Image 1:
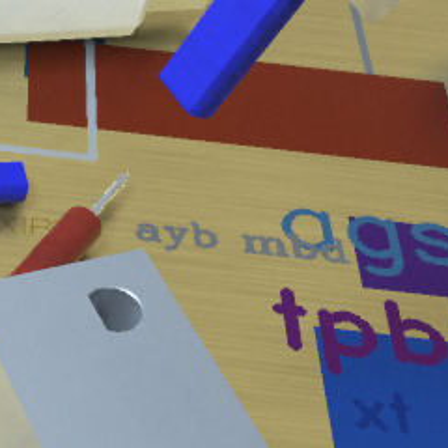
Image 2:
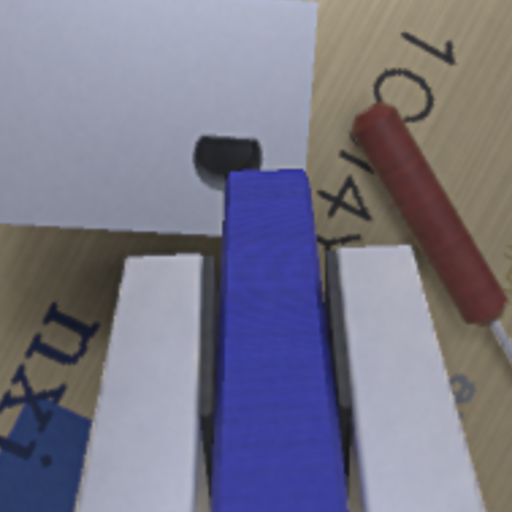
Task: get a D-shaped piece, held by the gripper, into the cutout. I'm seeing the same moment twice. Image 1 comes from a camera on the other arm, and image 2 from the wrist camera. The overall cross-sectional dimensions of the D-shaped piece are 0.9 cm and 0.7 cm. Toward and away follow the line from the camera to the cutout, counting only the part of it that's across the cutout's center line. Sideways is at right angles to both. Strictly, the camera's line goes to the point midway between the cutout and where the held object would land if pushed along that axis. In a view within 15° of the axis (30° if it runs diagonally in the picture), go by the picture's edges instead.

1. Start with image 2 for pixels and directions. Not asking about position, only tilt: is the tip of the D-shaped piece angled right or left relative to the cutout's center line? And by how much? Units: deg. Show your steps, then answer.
Tip at (267, 191)
30 mm back along its center line: (274, 372)
If it were straight, that would be at (295, 238)
The difference has a component of 19.3 px left
At about 13.14 px/mm, that's 19.3 / 13.14 = 1.5 mm
Its back end leans asin(1.5 / 30) = 3° that way, so its tip points right
=> 3° right
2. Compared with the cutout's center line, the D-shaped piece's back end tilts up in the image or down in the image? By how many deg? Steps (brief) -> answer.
Tip at (267, 191)
30 mm back along its center line: (274, 372)
If it were straight, that would be at (295, 238)
The difference has a component of 138.9 px down in the image
At about 13.0 px/mm, that's 138.9 / 13.0 = 10.7 mm
Its back end leans asin(10.7 / 30) = 21° that way, so its tip points up in the image
=> 21° down
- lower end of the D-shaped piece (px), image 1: (184, 96)
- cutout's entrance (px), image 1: (113, 308)
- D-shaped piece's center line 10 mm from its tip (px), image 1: (235, 31)
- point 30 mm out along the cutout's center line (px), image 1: (173, 163)
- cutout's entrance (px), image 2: (227, 158)
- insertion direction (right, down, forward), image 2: [-0.13, -0.10, 0.99]
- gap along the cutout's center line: 38.9 mm
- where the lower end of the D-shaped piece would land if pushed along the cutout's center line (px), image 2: (248, 158)
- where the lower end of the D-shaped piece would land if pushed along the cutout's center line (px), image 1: (105, 296)
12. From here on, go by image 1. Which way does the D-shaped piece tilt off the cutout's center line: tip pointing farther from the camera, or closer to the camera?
closer
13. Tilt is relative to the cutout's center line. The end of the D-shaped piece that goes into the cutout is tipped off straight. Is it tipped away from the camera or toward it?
toward
